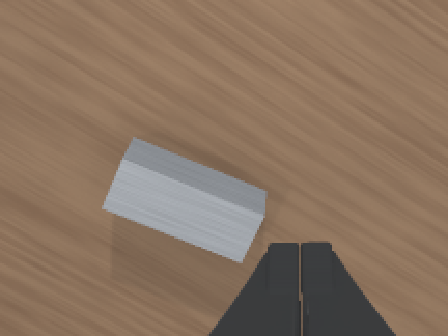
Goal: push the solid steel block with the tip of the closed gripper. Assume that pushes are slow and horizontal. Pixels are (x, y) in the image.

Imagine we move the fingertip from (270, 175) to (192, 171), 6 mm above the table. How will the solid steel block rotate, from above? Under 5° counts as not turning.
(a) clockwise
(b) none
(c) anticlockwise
b
